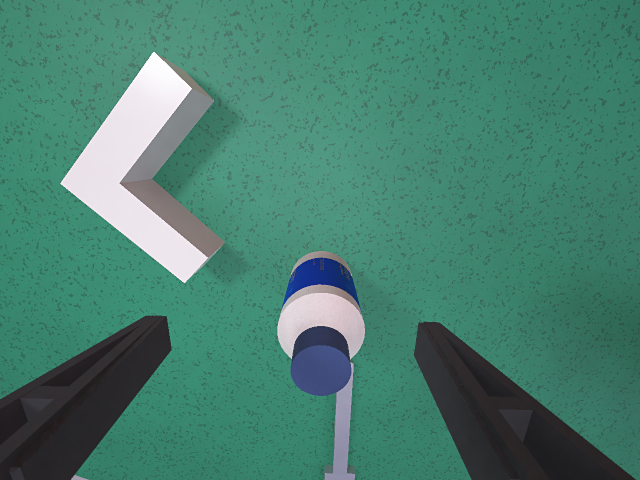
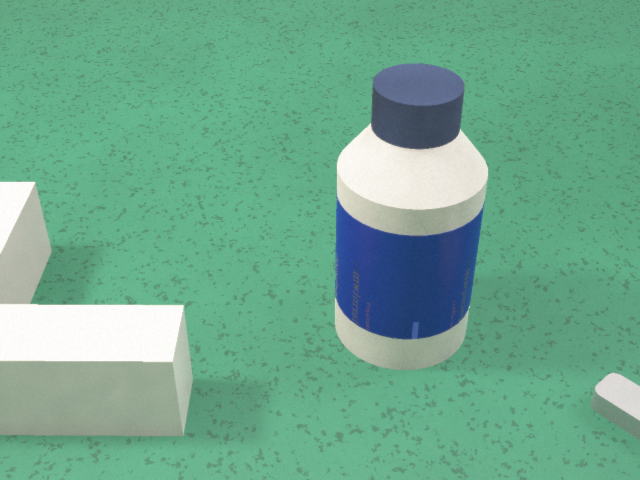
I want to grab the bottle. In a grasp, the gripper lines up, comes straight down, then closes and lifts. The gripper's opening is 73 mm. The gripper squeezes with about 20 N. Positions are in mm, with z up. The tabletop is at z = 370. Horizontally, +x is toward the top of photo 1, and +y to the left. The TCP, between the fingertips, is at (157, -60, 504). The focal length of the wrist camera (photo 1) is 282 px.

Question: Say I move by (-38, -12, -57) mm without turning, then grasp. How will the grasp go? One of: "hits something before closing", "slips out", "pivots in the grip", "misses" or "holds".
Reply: holds

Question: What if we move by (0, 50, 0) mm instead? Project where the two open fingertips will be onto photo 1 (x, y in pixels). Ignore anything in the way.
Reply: (3, 332) and (248, 338)

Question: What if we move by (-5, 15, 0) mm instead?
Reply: (123, 347) and (365, 352)

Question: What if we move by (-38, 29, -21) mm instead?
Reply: (139, 380) and (318, 385)
